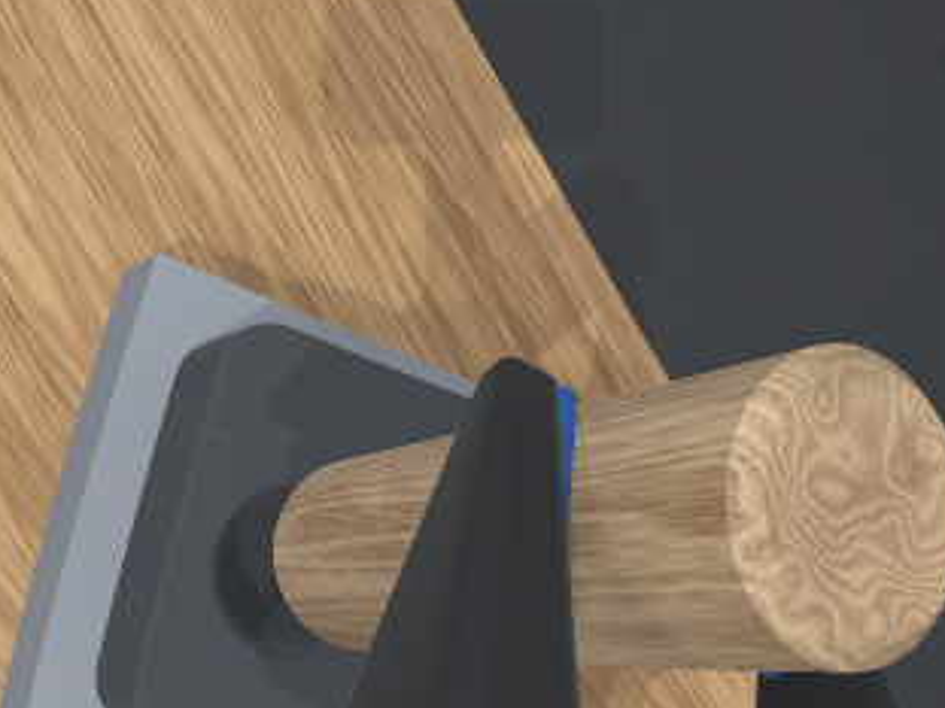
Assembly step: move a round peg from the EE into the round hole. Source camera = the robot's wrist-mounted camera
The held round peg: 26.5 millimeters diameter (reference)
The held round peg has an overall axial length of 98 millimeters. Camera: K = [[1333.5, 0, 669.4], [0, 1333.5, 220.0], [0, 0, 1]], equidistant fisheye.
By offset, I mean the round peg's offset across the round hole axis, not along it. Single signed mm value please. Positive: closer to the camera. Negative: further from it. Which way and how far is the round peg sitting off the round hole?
9.8
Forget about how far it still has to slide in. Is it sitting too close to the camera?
Yes
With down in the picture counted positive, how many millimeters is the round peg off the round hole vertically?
-3.4 mm
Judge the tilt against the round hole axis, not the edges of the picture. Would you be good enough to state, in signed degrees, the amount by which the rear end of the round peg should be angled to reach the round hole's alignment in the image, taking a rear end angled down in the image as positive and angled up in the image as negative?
+2°
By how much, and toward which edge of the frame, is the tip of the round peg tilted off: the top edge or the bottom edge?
2° toward the bottom edge
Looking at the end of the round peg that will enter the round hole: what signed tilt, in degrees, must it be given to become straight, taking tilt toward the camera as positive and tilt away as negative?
3°
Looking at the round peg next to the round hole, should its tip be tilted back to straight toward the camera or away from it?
Its tip should be tilted back toward the camera.
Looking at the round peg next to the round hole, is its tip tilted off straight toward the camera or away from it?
Its tip is tilted off away from the camera.
